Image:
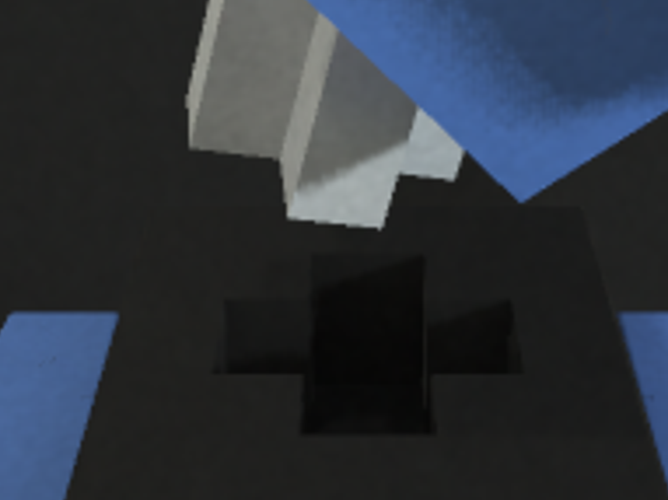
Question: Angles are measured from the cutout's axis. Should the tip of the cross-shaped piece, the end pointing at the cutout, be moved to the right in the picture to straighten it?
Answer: Yes
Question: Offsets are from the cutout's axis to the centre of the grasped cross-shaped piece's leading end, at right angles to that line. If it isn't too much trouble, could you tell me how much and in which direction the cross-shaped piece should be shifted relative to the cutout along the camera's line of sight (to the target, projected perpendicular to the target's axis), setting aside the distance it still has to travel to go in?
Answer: 2.2 mm toward the camera
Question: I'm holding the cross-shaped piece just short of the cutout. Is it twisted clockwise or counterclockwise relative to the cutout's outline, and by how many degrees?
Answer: Counterclockwise, 9 degrees.
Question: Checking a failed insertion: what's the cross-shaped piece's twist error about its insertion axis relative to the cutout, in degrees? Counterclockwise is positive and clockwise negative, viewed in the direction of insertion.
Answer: 9°
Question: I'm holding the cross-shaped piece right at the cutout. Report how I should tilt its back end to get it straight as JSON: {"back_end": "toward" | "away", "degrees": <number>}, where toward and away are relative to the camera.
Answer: {"back_end": "away", "degrees": 7}
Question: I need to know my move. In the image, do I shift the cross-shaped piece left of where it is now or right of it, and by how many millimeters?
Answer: Right of it, 2.9 mm
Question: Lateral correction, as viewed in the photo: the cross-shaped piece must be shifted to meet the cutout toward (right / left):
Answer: Right
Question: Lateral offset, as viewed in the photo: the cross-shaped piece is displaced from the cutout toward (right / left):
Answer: Left
